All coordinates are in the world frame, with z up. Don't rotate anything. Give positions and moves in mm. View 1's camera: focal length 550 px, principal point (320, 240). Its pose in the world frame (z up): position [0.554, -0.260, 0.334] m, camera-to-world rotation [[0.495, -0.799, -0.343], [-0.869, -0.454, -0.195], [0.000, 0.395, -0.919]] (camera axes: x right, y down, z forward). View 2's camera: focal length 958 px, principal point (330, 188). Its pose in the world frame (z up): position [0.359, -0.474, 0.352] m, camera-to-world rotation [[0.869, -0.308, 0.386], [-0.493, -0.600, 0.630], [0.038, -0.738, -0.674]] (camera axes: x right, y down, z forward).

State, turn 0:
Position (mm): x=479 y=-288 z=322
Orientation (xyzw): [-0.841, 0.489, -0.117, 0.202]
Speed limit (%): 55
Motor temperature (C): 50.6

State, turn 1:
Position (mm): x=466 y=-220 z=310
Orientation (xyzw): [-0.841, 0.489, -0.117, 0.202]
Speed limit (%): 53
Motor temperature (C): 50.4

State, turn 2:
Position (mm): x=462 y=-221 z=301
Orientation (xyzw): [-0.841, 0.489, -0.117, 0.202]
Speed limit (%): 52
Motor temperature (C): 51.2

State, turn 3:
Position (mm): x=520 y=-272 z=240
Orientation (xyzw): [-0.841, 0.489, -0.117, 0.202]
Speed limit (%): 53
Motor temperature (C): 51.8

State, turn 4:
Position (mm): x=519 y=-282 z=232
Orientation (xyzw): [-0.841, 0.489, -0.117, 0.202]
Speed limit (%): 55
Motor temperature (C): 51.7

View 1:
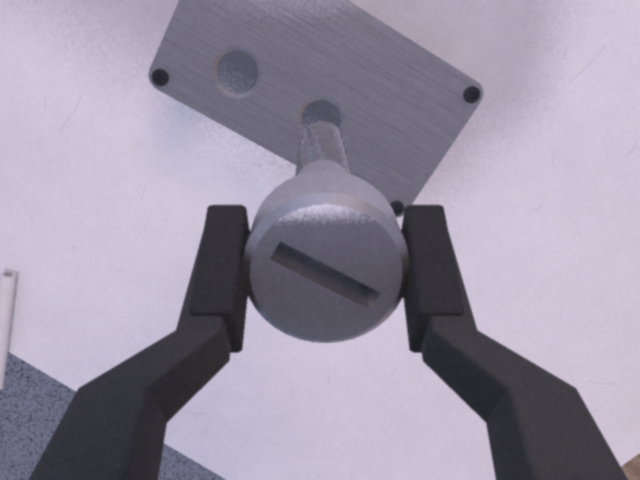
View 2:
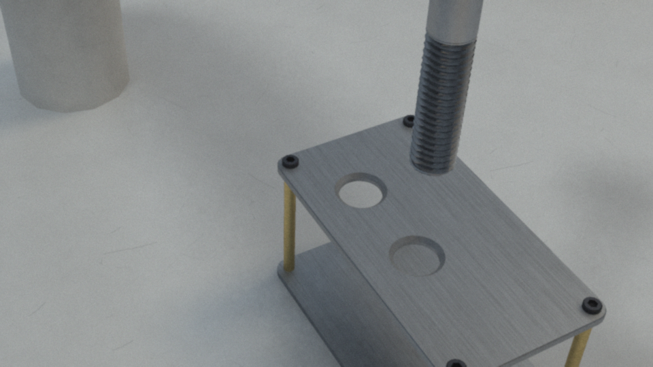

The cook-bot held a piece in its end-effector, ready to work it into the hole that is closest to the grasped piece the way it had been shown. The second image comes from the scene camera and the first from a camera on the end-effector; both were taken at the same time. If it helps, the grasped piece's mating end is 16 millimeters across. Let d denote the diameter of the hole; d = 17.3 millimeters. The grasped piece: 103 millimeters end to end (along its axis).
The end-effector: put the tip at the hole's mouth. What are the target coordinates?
x=518 y=-282 z=187
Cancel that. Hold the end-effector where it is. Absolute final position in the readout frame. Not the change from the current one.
x=519 y=-282 z=232
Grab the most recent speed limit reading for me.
55%
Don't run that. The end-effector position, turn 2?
x=462 y=-221 z=301
